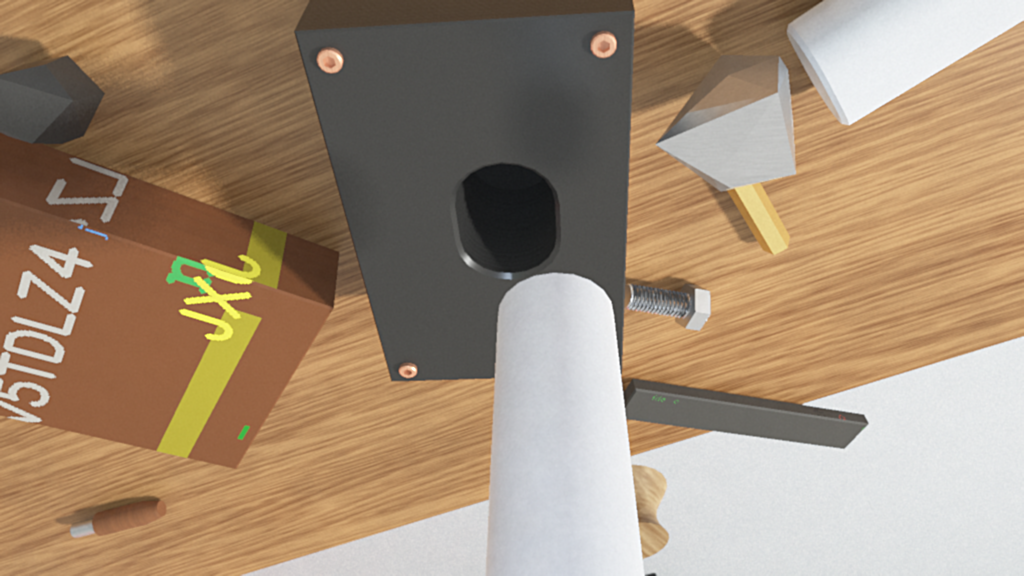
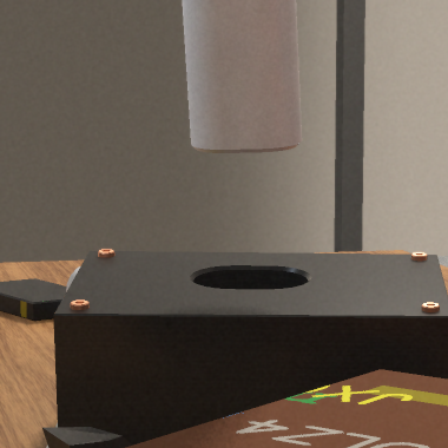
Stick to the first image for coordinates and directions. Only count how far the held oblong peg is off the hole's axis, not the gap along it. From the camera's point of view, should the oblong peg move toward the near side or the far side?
Toward the far side.

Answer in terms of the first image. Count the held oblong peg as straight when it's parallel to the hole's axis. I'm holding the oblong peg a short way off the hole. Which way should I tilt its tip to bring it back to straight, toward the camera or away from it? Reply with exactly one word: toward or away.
toward

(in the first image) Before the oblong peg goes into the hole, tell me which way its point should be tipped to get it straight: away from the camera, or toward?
Toward

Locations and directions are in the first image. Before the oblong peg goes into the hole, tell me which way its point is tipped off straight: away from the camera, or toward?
Away

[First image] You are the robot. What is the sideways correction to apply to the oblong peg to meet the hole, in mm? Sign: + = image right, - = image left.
-10.0 mm

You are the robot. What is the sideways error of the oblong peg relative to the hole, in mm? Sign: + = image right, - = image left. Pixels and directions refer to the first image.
+10.0 mm

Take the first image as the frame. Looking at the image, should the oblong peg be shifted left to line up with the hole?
Yes
